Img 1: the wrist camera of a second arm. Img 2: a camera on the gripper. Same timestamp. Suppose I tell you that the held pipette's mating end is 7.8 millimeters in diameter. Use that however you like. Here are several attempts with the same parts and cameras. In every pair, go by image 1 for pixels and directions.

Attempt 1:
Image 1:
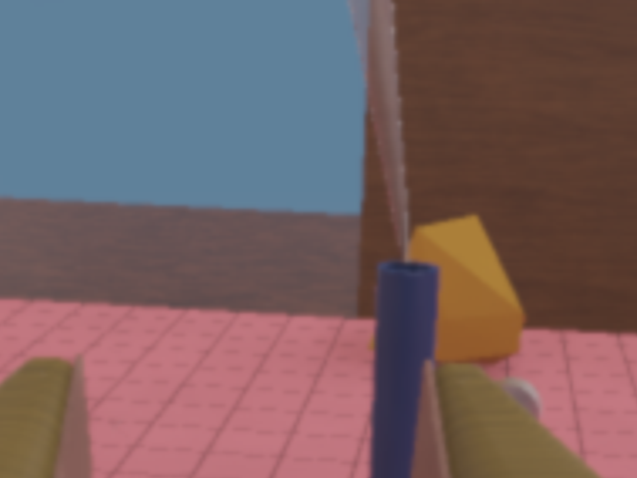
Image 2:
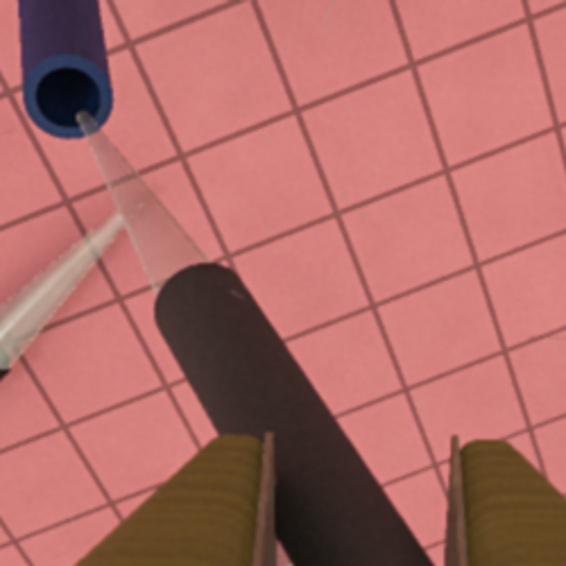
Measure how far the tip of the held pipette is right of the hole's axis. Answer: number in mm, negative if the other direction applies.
-0.5
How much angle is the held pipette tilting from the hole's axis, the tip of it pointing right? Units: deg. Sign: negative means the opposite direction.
+11
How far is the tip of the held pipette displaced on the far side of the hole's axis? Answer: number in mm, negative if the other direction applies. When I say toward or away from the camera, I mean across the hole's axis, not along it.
+2.9
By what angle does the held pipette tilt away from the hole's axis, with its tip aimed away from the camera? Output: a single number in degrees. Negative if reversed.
-4

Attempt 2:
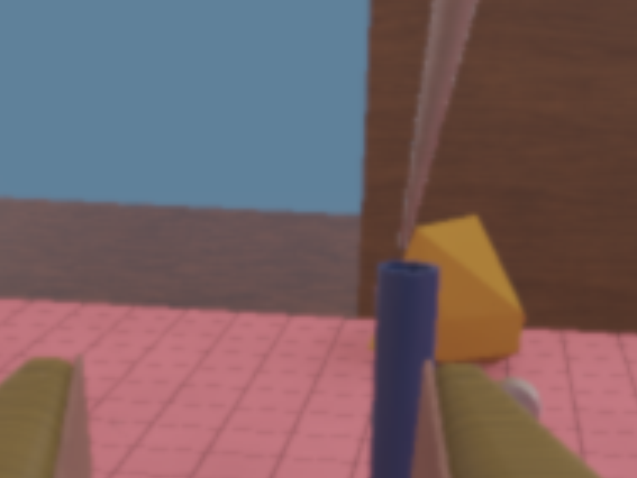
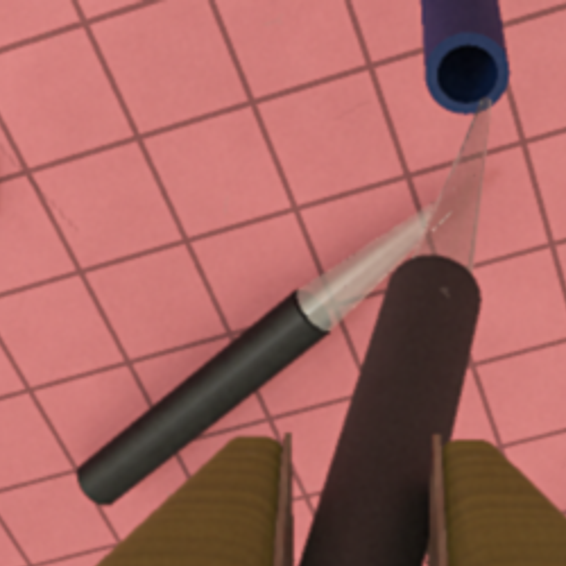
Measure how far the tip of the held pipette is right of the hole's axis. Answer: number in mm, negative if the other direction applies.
-1.4
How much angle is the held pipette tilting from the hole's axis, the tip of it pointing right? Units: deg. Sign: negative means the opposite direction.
-9
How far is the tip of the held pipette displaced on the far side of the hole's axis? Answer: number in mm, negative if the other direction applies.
+3.5
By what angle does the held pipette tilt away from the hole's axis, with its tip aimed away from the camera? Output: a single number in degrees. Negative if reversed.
+4

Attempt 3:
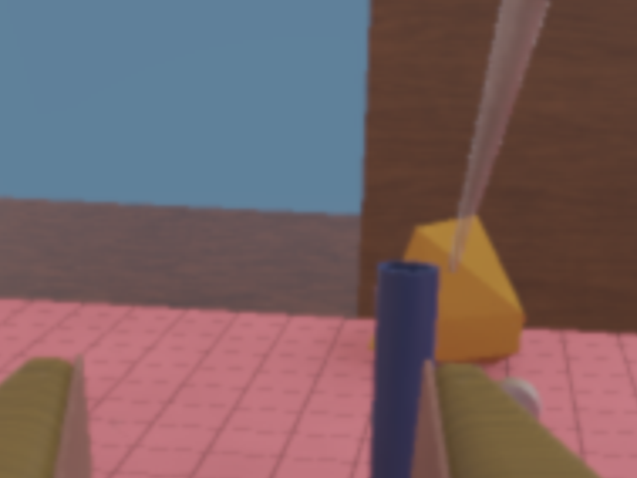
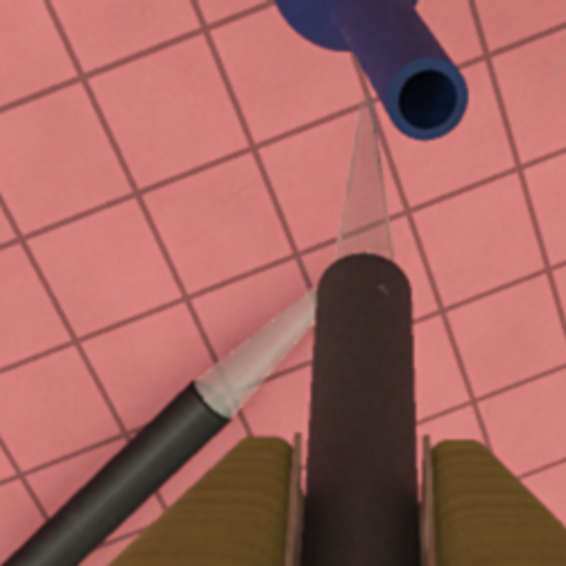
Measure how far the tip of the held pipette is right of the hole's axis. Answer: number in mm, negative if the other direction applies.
+7.8
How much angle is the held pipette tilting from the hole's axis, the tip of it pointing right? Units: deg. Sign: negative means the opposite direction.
-12
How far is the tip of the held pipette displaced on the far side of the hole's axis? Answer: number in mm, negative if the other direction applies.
-3.4
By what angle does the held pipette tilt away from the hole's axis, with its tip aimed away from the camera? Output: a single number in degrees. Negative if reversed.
-1

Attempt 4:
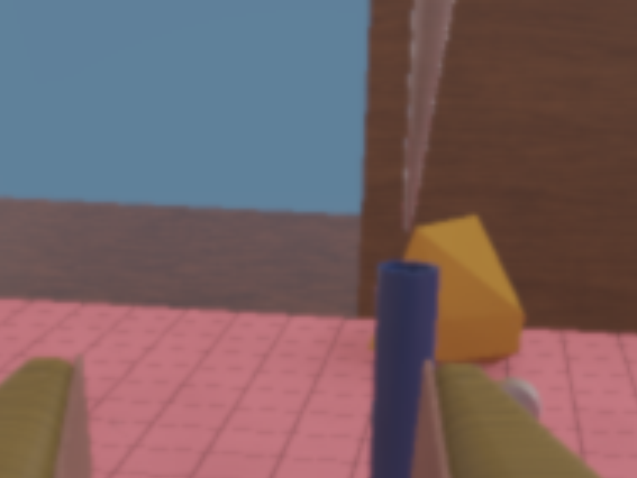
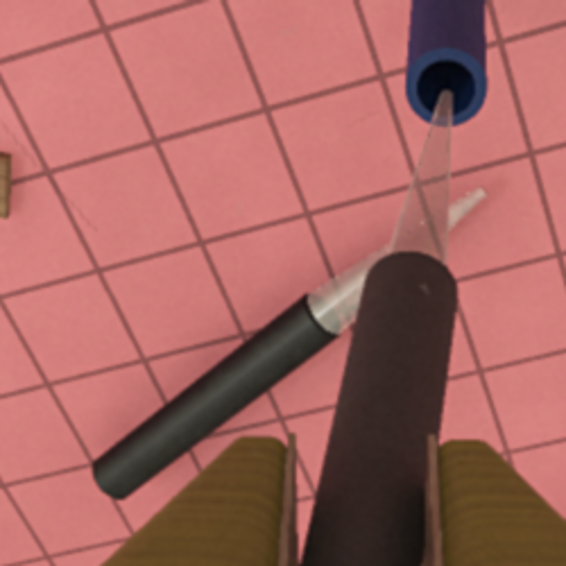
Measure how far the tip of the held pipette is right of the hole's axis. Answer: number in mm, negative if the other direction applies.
-0.8
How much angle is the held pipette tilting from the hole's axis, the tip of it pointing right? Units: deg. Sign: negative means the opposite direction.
-4
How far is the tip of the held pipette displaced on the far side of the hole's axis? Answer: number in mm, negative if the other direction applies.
-1.9
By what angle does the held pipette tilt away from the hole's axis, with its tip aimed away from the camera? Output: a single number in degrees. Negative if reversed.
+1

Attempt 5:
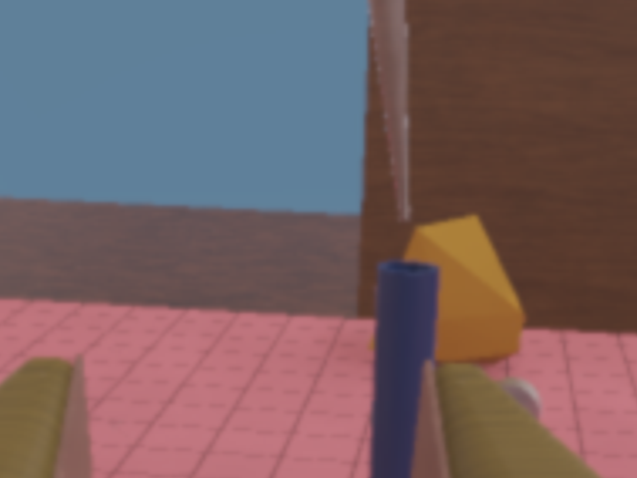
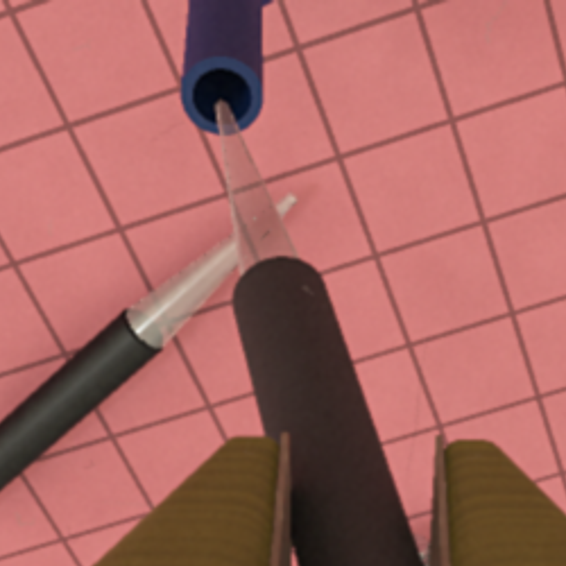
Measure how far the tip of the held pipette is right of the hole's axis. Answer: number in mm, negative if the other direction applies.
-1.2
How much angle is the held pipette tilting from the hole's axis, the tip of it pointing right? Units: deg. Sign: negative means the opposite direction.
+8
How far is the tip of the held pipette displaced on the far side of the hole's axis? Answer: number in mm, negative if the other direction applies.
-2.3
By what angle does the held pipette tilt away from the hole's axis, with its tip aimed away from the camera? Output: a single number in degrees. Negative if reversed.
-3
